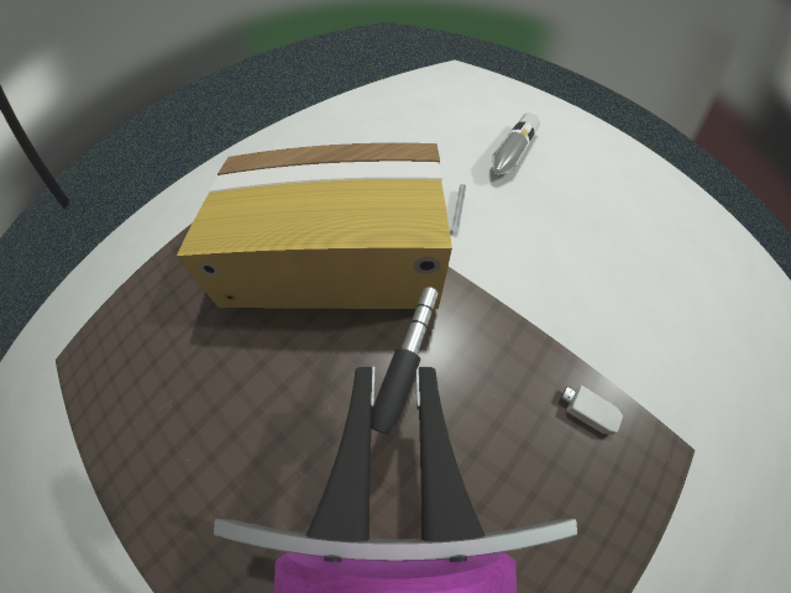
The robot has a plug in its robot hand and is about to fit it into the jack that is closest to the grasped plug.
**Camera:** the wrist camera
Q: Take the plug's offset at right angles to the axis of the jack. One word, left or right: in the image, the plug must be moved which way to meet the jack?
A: left
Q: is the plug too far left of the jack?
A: no
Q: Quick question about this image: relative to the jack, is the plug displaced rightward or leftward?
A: It's displaced rightward.
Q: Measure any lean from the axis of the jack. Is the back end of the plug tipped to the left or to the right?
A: left
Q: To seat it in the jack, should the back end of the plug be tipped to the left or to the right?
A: right
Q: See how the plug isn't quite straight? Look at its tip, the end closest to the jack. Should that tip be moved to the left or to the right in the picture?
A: Left
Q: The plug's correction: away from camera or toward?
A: Away from the camera.
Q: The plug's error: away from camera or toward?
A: Toward the camera.
